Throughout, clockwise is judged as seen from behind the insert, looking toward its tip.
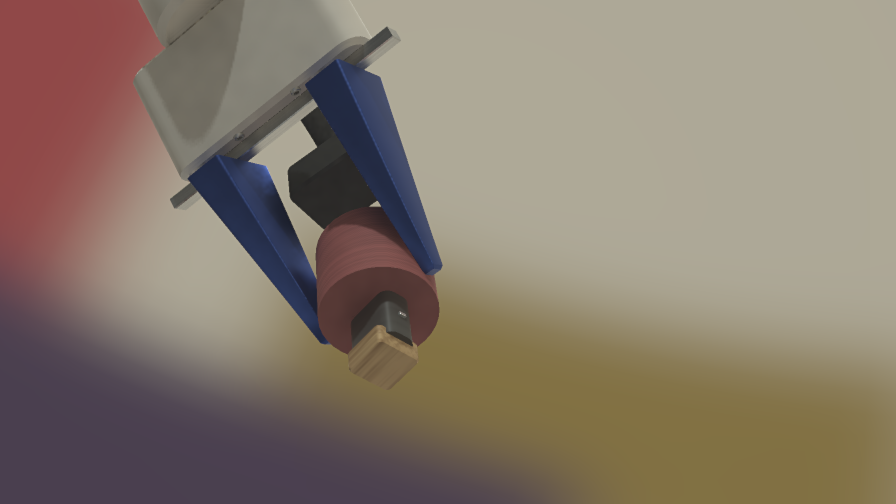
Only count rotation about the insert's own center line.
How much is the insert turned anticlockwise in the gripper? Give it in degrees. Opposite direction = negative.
-11
